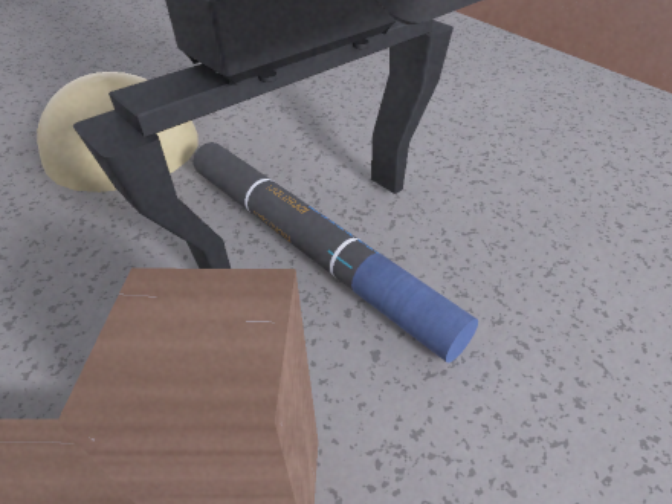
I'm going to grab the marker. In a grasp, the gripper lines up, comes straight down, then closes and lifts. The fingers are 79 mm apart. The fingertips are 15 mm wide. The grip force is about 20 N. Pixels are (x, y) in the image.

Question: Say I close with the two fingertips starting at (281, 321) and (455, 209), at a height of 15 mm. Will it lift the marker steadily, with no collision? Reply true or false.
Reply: false
